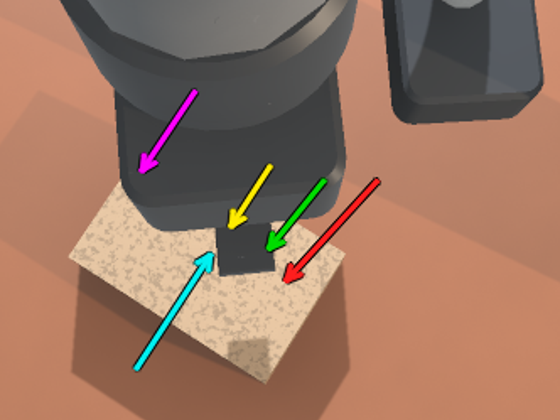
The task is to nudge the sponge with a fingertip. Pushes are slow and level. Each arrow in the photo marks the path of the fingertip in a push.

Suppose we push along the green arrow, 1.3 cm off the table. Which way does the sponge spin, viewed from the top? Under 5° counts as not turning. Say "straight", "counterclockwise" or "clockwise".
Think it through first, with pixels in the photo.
The push goes from [323, 180] to [269, 248].
In the photo, it goes mostly down.
The center of mass is at [209, 259].
The push's line passes right of the center of mass.
Pushing down, right of the center of mass, turns it clockwise.
Answer: clockwise
